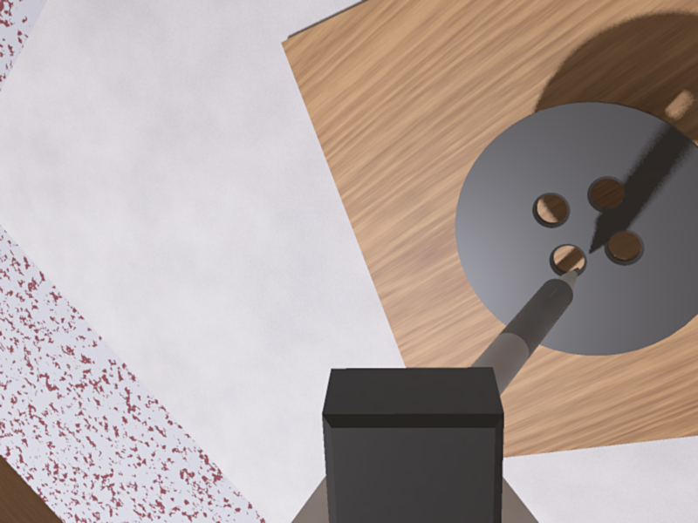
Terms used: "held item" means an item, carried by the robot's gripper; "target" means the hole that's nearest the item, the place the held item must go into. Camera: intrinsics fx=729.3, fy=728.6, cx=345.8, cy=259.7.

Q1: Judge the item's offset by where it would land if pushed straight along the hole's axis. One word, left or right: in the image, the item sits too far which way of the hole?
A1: right

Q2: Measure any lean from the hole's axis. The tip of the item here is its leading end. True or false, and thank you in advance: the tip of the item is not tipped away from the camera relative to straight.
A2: True

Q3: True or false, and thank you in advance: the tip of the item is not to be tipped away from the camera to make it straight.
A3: False

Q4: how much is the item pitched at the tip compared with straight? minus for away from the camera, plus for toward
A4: +4°

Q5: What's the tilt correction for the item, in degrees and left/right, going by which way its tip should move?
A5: 7° left

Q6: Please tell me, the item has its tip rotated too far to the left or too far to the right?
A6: Too far to the right.

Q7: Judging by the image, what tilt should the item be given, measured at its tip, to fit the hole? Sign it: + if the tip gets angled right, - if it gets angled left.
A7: -7°

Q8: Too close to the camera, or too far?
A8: Too close.

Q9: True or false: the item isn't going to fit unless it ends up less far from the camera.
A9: False
